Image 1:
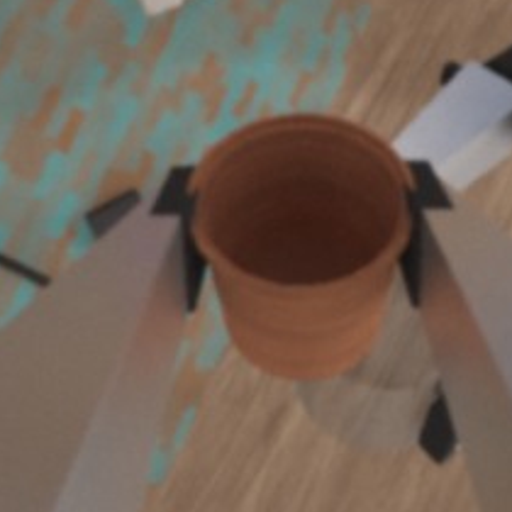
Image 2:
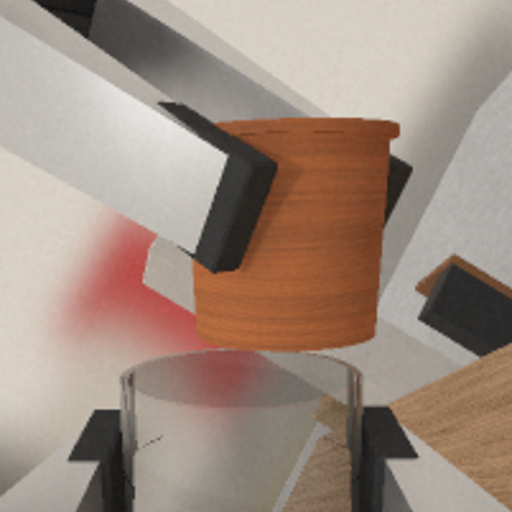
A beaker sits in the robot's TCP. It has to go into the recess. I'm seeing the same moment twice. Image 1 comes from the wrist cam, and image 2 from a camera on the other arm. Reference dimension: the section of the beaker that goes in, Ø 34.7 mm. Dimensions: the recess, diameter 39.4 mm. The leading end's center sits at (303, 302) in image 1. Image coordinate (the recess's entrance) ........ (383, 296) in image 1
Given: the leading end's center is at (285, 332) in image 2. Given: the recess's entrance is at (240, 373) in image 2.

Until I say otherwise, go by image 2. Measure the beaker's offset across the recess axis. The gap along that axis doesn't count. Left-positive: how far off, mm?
-8.3 mm
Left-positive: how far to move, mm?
8.3 mm
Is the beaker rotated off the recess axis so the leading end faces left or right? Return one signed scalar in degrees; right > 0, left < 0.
0
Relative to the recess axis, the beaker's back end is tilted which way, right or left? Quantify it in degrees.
0 degrees
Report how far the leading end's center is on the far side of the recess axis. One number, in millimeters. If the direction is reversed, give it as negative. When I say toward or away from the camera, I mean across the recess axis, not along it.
+16.3
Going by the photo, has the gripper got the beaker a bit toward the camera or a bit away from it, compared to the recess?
A bit away from the camera, 16.3 mm.
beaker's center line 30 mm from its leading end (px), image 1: (301, 217)
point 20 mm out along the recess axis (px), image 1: (390, 244)
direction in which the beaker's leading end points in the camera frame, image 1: [0.02, 0.71, 0.70]
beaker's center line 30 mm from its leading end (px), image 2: (285, 172)
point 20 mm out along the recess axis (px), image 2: (238, 258)
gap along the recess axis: 4.2 mm
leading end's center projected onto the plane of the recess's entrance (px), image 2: (284, 353)
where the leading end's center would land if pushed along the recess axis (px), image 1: (303, 312)
